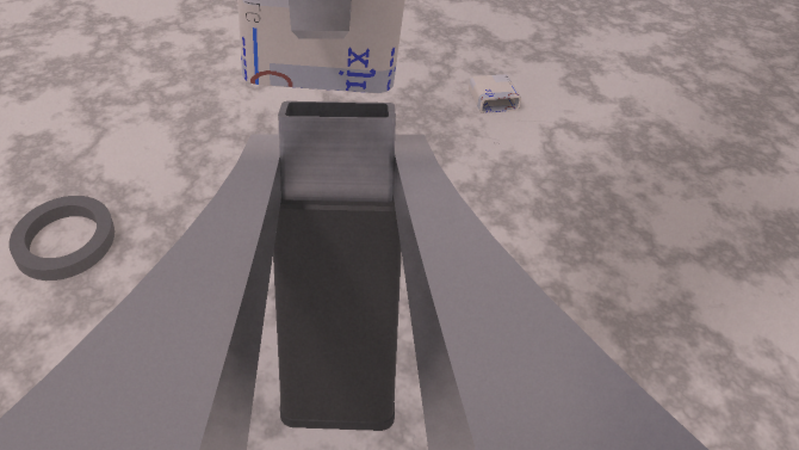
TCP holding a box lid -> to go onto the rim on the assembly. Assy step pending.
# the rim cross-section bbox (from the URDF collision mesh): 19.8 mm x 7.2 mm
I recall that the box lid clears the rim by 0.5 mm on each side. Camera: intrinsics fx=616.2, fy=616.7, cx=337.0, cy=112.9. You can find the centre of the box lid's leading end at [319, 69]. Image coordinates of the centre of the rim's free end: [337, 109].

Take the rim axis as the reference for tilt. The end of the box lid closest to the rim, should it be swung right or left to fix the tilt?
It should be swung right.
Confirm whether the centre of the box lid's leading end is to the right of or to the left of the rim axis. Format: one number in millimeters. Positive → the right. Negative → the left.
-2.9
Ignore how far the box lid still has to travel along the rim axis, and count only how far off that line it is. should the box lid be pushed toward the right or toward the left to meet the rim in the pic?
toward the right
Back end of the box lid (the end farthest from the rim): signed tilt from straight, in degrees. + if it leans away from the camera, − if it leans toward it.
-17°
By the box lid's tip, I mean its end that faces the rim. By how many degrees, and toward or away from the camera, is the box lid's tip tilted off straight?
17 degrees, away from the camera.
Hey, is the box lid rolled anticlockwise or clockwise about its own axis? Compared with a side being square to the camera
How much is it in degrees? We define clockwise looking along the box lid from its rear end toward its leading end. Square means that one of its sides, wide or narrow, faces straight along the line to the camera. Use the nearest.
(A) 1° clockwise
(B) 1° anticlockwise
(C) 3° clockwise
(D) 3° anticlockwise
C
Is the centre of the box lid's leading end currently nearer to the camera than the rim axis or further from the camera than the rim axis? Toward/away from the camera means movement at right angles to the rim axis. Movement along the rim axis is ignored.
Nearer
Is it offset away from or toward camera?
Toward
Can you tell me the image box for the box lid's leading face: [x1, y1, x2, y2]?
[239, 45, 394, 95]
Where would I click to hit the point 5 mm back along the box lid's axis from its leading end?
[320, 42]
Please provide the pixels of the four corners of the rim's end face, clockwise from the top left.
[282, 100], [394, 102], [396, 118], [277, 117]
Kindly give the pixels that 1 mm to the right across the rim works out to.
5.8
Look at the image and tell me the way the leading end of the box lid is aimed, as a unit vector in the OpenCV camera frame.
[-0.05, 0.77, 0.64]
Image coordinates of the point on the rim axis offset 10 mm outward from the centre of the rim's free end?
[337, 53]
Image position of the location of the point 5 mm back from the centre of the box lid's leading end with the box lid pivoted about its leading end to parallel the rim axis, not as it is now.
[318, 38]
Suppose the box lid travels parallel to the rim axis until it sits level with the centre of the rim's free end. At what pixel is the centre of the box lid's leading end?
[319, 122]
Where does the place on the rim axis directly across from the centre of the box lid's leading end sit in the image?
[337, 59]
